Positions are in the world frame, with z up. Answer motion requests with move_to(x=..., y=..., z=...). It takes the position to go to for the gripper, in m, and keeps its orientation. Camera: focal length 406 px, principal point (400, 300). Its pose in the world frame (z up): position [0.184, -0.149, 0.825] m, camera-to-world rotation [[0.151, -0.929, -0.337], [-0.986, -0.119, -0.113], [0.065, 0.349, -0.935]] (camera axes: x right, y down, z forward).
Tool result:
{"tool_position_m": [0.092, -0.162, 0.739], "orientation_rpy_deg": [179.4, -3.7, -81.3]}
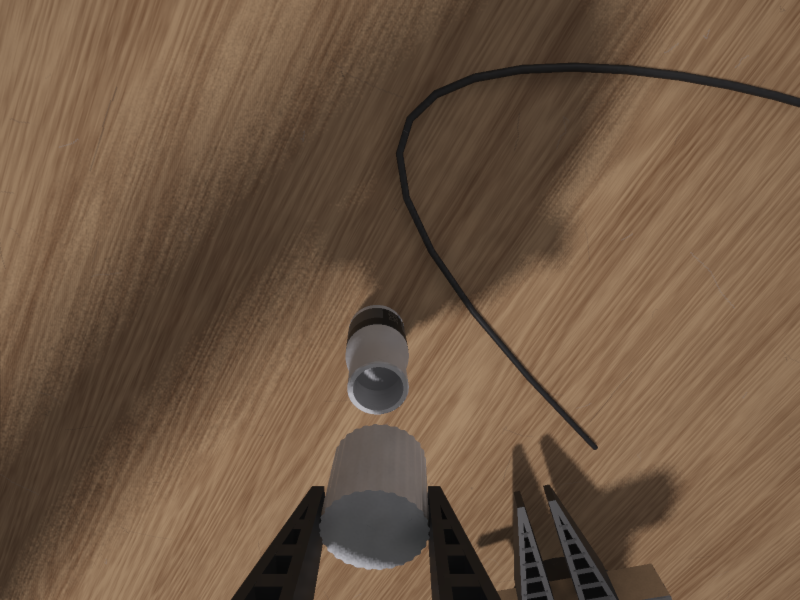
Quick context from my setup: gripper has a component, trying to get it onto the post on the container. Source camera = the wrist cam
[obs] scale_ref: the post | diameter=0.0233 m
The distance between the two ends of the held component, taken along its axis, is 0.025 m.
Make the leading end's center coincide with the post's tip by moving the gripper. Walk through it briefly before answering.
Now at [0.092, -0.162, 0.739]
Move by [0.007, 0.001, -0.030]
x: 0.092 + 0.007 = 0.099
y: -0.162 + 0.001 = -0.161
z: 0.739 - 0.030 = 0.709
=> move_to(x=0.099, y=-0.161, z=0.709)
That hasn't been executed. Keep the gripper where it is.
move_to(x=0.092, y=-0.162, z=0.739)
